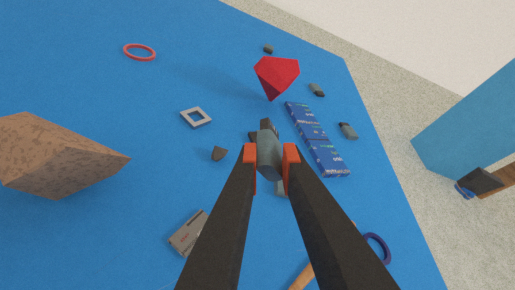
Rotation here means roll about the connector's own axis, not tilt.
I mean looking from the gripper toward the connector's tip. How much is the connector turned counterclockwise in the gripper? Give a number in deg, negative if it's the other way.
26

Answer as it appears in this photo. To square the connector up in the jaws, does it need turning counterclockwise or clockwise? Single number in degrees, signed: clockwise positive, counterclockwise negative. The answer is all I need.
26

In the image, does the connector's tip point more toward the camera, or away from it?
Away
